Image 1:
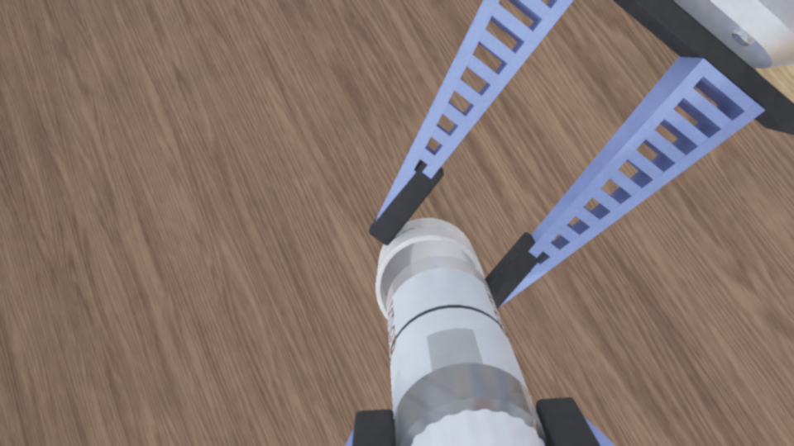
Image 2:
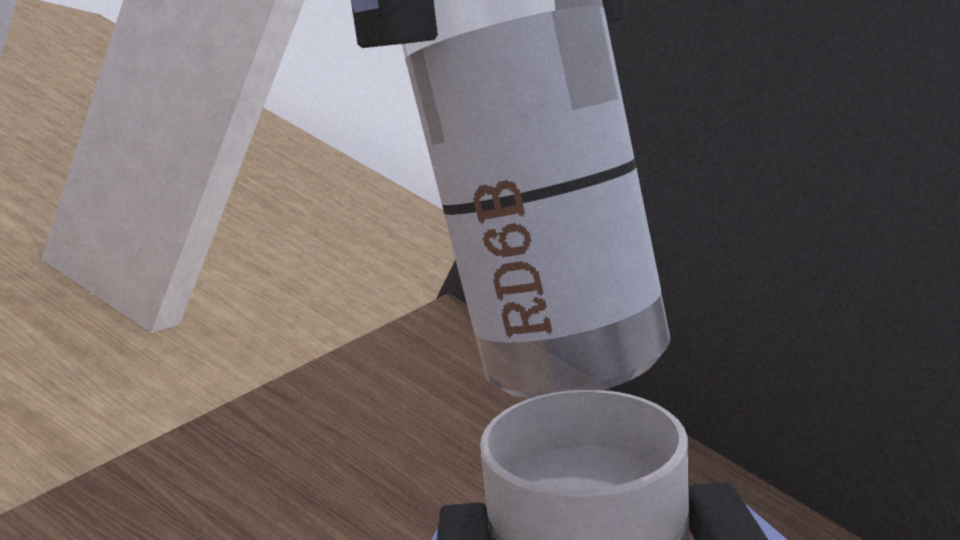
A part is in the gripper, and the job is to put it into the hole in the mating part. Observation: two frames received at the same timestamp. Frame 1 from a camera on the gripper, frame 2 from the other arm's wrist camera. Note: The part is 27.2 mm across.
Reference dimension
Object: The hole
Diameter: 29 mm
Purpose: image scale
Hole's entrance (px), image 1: [430, 288]
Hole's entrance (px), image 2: [581, 434]
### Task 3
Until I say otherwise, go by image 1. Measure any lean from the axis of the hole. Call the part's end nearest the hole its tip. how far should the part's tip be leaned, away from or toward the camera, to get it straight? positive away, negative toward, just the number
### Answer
+10°
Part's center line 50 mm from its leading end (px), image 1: [466, 430]
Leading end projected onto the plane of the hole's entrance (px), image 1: [434, 283]
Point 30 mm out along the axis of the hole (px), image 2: [569, 246]
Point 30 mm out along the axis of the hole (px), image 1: [436, 330]
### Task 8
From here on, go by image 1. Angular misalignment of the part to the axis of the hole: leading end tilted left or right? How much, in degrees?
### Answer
Left, 1°
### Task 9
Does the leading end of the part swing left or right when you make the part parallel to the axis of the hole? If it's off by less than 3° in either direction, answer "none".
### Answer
none
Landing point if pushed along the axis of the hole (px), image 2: [583, 441]
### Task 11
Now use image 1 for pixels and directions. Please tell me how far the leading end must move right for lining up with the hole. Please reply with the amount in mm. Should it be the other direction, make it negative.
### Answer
-1.5
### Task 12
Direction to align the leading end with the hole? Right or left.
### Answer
Left
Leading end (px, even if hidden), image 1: [437, 298]
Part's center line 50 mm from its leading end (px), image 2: [499, 18]
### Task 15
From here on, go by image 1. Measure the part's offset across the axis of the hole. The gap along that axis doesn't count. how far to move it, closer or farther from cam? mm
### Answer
farther, 1.4 mm
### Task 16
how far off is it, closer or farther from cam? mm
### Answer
closer, 1.4 mm
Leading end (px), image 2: [578, 365]
